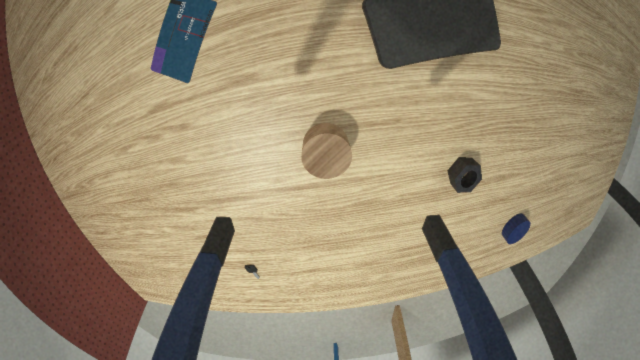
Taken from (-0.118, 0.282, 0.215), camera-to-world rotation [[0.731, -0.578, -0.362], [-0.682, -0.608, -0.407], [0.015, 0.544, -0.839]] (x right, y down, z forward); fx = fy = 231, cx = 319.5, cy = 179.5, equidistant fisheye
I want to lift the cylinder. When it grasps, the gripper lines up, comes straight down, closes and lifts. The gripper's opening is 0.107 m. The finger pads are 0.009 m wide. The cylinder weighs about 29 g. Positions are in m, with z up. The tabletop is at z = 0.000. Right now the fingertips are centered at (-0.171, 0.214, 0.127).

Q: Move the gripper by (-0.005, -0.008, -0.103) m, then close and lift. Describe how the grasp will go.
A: It's held firmly, and lifts cleanly.
